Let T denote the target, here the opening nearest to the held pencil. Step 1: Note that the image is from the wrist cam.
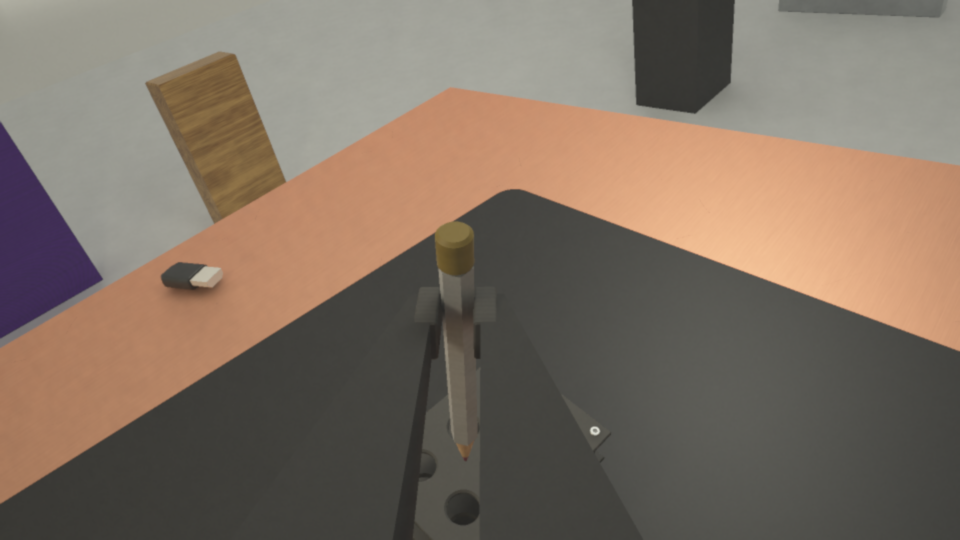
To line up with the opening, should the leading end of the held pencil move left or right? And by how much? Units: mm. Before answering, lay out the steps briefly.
Leading end at (465, 460), opening at (463, 507)
Gap along the axis ≈ 44.8 mm
Pushed straight in, it lands at (467, 511)
Its miss has a component of 4.2 px right
Scale that way ≈ 2.38 px/mm
Offset = 4.2 / 2.38 = 1.8 mm
So: left, 1.8 mm
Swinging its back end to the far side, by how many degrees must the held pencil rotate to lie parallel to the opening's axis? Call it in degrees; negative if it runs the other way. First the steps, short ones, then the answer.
Leading end at (465, 460)
50 mm back along its center line: (461, 383)
If it were straight, that would be at (462, 383)
The difference has a component of 0.9 px to the far side
At about 2.68 px/mm, that's 0.9 / 2.68 = 0.3 mm
Its back end leans asin(0.3 / 50) = 0° that way
So: 0
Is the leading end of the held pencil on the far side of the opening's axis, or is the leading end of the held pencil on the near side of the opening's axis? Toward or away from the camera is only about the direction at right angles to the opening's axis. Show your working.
Leading end at (465, 460), opening at (463, 507)
Gap along the axis ≈ 44.8 mm
Pushed straight in, it lands at (467, 511)
Its miss has a component of 4.1 px to the near side
Scale that way ≈ 2.32 px/mm
Offset = 4.1 / 2.32 = 1.8 mm
So: near side
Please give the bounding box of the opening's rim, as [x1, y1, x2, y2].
[446, 491, 480, 524]
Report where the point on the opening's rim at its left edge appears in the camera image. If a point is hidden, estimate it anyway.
(446, 508)
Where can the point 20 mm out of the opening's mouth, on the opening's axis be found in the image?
(462, 486)
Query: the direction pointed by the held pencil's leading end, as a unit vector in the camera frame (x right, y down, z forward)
[0.01, 0.70, 0.72]
